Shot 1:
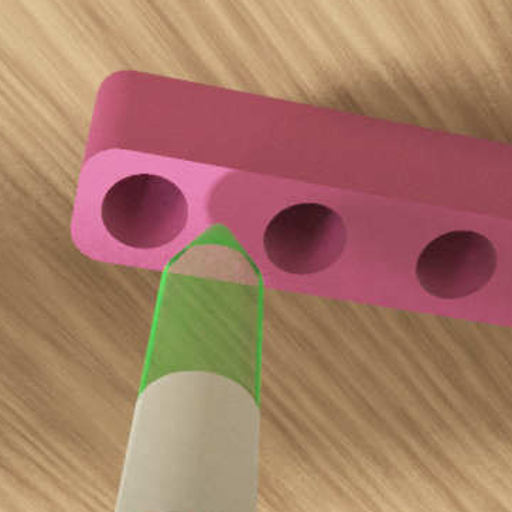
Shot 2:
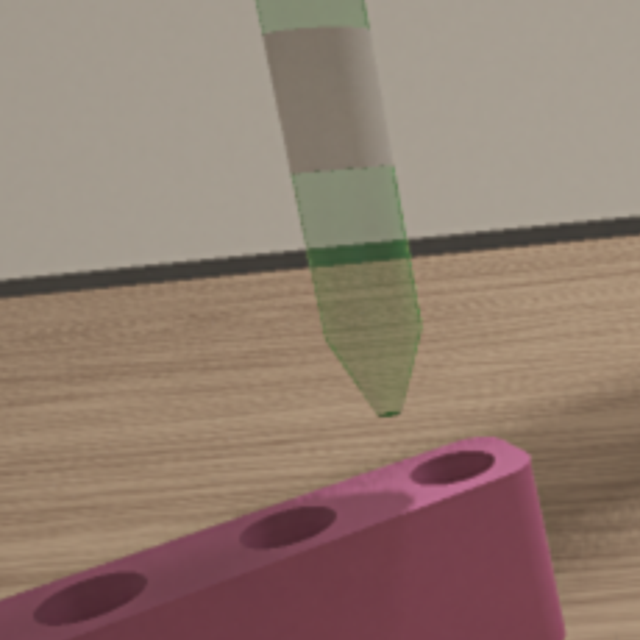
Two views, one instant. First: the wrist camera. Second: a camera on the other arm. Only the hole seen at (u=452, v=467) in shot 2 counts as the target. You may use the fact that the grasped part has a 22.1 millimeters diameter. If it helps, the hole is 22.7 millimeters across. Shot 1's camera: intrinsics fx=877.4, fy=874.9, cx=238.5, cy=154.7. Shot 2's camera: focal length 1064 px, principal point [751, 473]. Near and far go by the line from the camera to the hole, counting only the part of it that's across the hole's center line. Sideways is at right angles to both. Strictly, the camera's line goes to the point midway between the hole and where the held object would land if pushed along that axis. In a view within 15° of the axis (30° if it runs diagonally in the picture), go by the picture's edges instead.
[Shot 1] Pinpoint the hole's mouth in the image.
[144, 212]
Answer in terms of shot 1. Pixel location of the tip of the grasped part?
[218, 233]
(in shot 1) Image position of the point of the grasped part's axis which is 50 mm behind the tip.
[200, 388]
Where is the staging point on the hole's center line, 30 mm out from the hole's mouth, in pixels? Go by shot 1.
[140, 277]
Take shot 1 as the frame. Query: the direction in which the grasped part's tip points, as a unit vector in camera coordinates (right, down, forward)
[0.04, -0.50, 0.87]
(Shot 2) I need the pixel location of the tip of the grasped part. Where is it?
[389, 414]
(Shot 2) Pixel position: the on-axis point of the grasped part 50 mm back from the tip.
[349, 202]
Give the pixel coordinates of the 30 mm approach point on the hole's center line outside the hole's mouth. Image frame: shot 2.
[426, 360]
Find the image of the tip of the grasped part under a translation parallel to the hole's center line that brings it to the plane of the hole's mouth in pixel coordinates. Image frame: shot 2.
[412, 500]
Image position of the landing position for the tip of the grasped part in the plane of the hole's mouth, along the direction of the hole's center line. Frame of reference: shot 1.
[214, 186]
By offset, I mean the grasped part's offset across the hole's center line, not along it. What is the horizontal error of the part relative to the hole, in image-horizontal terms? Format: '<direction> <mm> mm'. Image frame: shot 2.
left 11.7 mm
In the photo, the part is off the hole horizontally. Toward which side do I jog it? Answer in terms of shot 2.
The right side
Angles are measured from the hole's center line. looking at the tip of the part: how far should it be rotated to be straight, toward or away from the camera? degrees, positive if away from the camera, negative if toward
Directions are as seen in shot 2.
+6°
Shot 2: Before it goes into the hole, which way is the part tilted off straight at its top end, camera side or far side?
Far side
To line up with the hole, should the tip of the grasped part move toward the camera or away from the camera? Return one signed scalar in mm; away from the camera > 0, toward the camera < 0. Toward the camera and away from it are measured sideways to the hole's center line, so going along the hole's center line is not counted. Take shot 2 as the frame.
+15.6
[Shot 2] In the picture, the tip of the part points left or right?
left
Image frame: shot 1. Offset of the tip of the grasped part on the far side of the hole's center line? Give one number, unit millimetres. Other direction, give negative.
-7.5
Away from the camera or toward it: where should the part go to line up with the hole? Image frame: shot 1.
Away from it
